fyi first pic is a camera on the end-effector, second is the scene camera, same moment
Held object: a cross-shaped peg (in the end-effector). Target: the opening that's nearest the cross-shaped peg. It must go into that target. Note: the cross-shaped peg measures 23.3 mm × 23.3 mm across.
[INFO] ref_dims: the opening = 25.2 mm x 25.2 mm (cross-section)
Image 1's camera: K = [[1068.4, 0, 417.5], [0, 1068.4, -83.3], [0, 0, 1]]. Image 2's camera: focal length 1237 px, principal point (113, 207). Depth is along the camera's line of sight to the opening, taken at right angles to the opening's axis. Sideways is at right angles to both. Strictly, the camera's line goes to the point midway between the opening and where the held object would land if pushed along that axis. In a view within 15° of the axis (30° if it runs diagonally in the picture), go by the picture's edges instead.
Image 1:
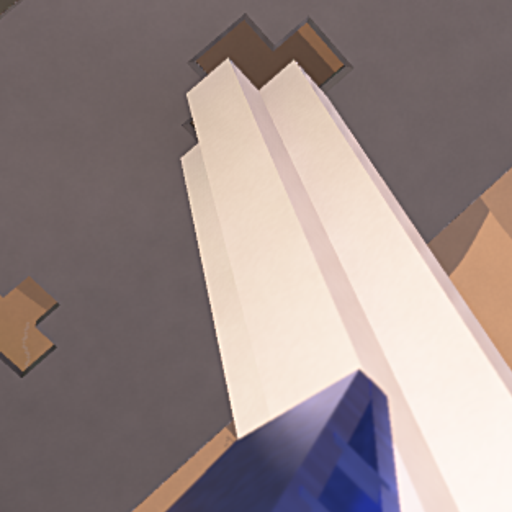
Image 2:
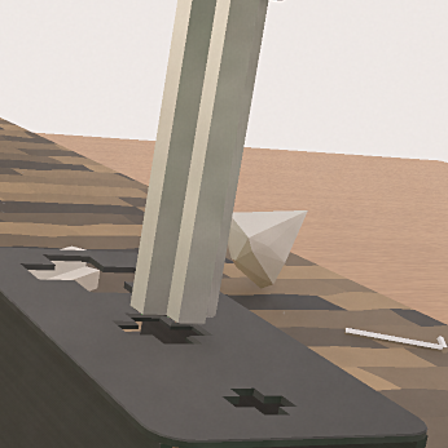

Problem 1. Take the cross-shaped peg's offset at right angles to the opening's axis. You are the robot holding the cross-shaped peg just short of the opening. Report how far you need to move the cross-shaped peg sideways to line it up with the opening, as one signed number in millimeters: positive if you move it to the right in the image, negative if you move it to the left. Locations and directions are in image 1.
+4 mm
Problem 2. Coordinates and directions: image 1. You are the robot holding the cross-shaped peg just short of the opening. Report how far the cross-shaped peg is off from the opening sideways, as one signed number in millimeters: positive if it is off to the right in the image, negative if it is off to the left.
-4 mm
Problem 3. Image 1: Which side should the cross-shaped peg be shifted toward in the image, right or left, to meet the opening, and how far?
Right, 4 mm
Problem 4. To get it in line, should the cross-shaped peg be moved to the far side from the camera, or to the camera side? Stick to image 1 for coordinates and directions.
To the camera side, 1 mm.
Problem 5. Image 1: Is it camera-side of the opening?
No.
